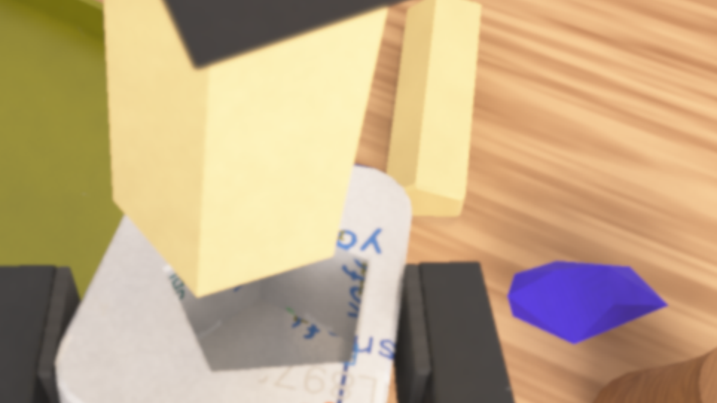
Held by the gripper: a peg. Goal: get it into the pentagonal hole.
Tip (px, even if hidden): (231, 205)
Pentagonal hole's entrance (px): (272, 289)
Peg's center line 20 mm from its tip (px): (241, 86)
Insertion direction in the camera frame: [-0.03, 0.83, 0.56]
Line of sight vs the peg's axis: 38°
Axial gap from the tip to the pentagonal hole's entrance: 13 mm
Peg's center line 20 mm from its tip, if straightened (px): (231, 68)
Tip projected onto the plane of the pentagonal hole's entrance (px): (231, 281)
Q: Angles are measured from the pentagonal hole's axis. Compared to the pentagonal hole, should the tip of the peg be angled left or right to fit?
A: Right.
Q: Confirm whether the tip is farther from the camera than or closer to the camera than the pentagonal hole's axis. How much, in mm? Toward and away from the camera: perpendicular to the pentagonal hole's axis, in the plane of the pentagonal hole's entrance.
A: Farther, 1 mm
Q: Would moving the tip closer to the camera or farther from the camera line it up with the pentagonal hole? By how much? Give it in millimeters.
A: Closer, 1 mm
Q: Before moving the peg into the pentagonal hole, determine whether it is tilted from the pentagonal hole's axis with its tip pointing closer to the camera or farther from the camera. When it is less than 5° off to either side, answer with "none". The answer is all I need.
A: Farther
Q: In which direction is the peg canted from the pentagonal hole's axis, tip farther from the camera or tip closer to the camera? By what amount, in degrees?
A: Farther, 8°
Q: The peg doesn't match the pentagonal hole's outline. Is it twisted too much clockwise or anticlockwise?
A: anticlockwise
